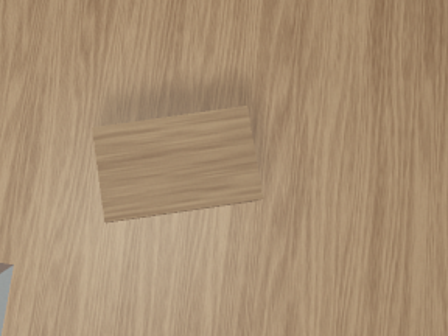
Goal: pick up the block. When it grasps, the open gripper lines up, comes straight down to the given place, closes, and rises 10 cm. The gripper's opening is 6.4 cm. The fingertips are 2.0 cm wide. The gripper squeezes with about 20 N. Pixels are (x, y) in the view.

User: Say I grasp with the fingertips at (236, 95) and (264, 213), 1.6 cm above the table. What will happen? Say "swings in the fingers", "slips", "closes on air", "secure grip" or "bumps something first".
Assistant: secure grip
